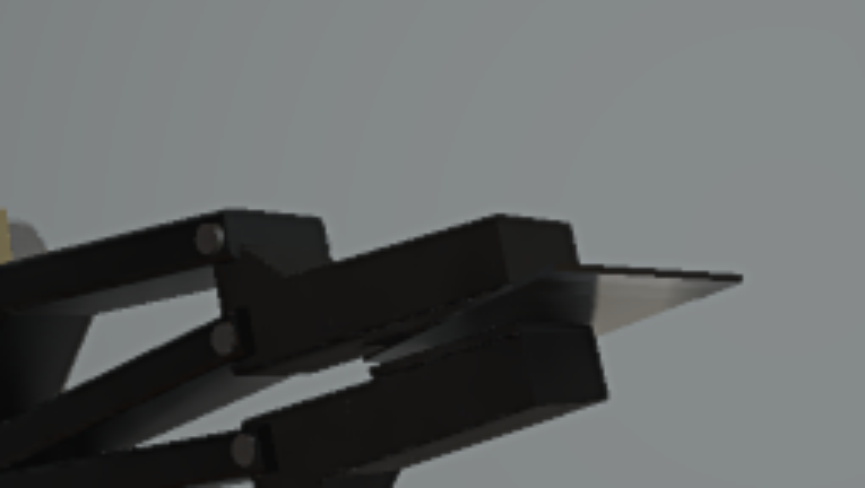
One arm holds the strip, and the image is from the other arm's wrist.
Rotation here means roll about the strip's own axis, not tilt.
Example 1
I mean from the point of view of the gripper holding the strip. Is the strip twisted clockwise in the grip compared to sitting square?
No
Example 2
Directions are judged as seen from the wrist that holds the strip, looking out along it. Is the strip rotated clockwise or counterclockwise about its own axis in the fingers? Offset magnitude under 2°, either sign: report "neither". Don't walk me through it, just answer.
Counterclockwise
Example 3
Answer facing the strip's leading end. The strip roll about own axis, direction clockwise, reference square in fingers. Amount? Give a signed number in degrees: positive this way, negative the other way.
+8
